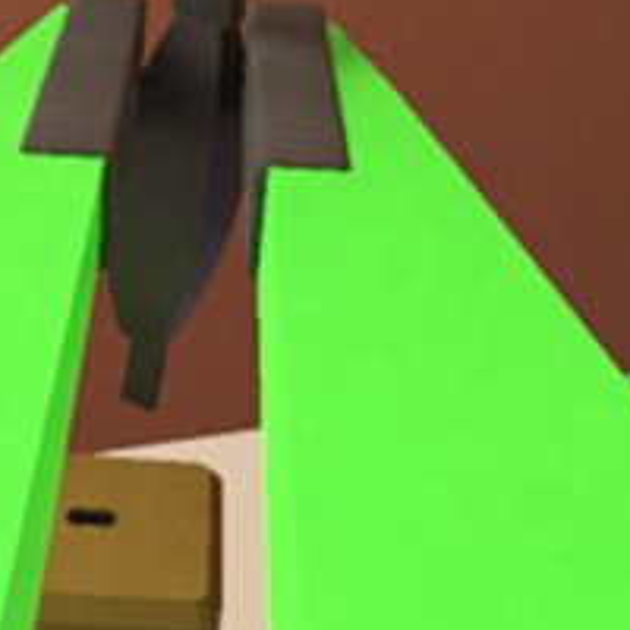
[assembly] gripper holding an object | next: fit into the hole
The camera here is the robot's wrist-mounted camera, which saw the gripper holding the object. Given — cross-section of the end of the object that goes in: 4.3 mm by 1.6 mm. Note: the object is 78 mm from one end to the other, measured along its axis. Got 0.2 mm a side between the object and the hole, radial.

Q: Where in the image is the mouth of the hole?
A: [91, 517]
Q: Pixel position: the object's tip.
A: [138, 401]
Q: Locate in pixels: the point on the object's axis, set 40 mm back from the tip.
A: [203, 37]
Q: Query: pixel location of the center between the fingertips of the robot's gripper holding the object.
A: [195, 41]
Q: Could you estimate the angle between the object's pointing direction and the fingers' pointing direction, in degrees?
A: 93 degrees
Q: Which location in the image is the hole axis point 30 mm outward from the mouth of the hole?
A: [119, 249]
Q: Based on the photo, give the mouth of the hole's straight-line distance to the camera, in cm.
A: 15.2 cm
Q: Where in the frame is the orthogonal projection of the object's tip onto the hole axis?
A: [100, 428]
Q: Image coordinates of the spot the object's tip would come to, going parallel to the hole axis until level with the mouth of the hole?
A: [129, 487]
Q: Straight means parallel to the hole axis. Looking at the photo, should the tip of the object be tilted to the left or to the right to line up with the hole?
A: To the right.
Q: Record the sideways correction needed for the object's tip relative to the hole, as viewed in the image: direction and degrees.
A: Right, 4°
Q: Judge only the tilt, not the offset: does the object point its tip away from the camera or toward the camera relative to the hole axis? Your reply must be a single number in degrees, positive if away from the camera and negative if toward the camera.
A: -2
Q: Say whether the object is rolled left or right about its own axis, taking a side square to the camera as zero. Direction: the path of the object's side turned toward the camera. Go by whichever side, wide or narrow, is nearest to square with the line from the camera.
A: Left
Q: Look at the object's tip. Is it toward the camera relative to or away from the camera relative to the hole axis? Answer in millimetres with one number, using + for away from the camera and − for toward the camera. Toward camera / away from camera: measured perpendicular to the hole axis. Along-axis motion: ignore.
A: 4.7
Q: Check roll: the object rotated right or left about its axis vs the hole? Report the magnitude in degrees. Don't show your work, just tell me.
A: Left, 26 degrees
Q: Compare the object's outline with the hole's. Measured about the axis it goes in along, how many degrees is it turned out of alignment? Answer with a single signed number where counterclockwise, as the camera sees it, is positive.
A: -26 degrees
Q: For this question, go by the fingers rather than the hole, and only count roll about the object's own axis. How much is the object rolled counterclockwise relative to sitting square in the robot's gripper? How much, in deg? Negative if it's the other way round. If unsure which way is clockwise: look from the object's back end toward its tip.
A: -26
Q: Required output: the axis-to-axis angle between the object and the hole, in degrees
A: 4 degrees
